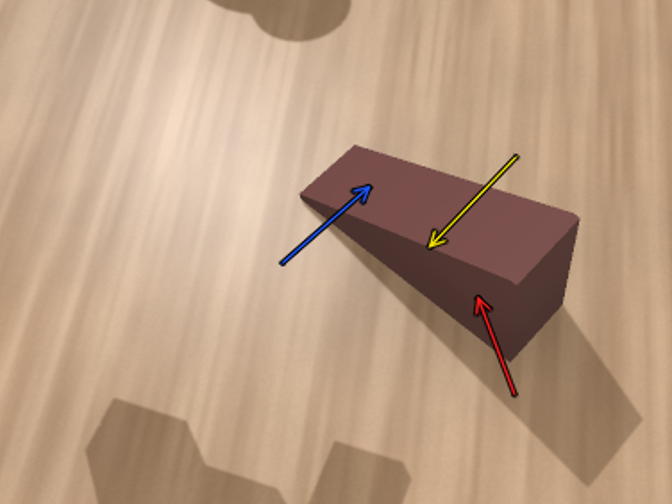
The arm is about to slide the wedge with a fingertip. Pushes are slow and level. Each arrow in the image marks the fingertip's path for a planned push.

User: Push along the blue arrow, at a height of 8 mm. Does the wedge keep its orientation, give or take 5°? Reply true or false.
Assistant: false
